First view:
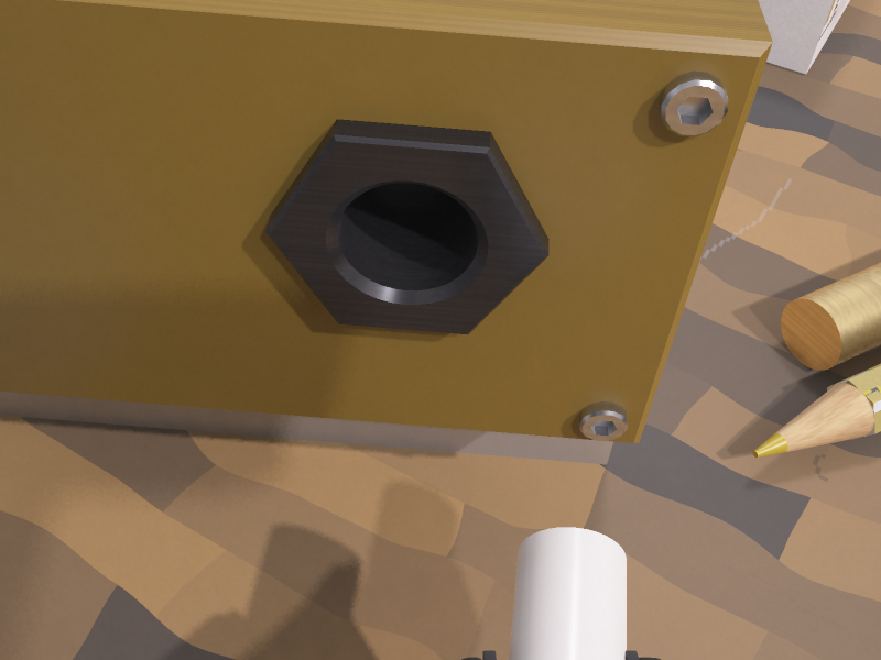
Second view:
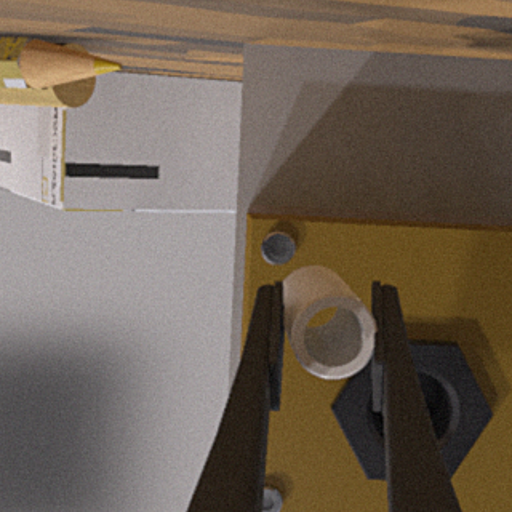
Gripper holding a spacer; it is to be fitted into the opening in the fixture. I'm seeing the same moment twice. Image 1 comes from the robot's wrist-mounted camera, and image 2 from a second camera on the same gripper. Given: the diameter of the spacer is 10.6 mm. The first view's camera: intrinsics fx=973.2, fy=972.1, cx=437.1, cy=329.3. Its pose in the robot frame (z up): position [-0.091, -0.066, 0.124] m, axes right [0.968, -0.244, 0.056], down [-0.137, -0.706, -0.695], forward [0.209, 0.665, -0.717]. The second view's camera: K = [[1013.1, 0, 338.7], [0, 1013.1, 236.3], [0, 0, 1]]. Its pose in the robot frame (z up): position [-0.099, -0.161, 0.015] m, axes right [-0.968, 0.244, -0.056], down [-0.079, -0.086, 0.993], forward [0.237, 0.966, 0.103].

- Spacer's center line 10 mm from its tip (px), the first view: (567, 652)
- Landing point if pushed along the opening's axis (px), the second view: (308, 281)
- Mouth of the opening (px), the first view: (406, 246)
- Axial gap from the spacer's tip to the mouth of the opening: 19.8 mm

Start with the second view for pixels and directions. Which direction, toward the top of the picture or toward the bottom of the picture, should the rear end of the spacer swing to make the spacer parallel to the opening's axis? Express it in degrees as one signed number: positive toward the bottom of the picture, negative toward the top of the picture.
0

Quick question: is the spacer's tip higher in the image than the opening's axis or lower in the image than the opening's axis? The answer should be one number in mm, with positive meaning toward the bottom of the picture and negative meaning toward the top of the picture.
-22.5

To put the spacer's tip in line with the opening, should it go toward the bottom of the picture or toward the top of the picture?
Down
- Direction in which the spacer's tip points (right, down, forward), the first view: [0.13, -0.70, 0.70]
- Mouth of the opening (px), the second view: (413, 413)
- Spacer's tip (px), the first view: (571, 557)
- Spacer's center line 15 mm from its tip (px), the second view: (325, 321)
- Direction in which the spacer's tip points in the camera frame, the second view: [-0.13, -0.11, 0.98]

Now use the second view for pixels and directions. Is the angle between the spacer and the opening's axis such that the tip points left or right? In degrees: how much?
4° left

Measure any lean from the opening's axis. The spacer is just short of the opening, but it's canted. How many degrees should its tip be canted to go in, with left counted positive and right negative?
-4°

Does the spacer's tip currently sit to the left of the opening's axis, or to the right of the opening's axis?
Left
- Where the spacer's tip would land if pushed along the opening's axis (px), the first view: (565, 404)
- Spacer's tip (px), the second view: (313, 301)
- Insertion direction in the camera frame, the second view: [-0.06, -0.11, 0.99]
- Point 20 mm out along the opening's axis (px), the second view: (430, 450)

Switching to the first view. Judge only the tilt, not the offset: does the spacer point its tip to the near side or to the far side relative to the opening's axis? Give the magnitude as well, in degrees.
0°
